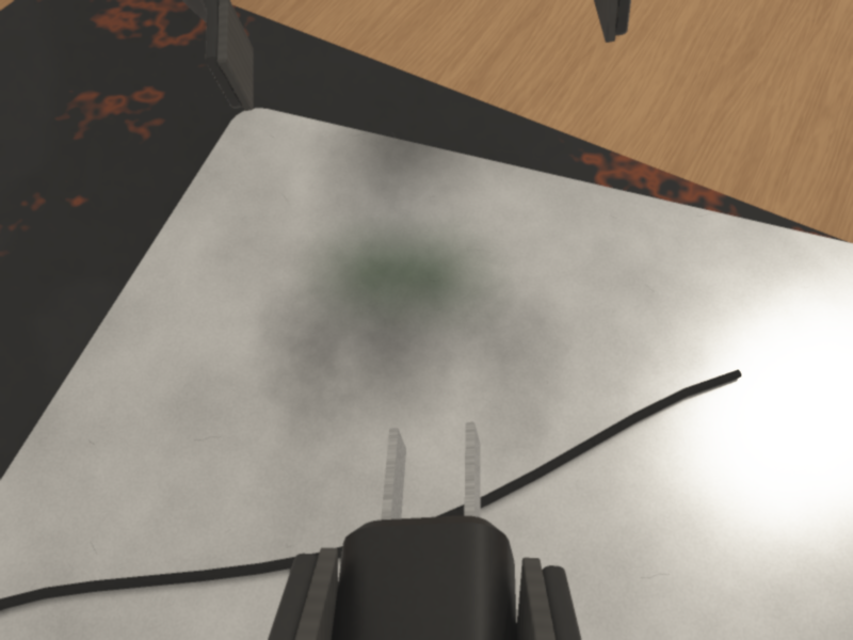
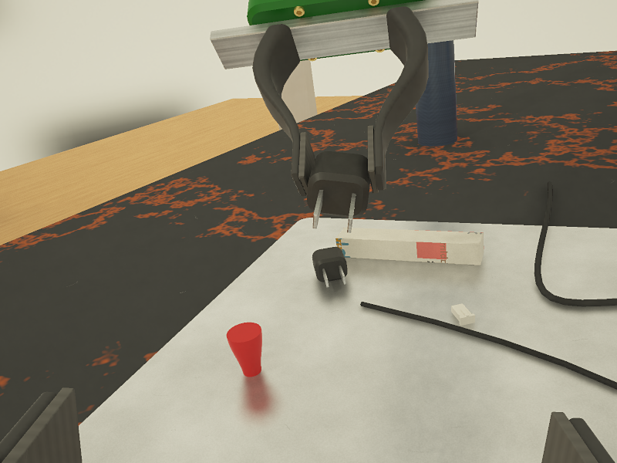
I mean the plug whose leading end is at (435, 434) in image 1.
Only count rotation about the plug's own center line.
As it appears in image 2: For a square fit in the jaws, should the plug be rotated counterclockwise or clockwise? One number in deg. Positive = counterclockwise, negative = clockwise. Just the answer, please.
12
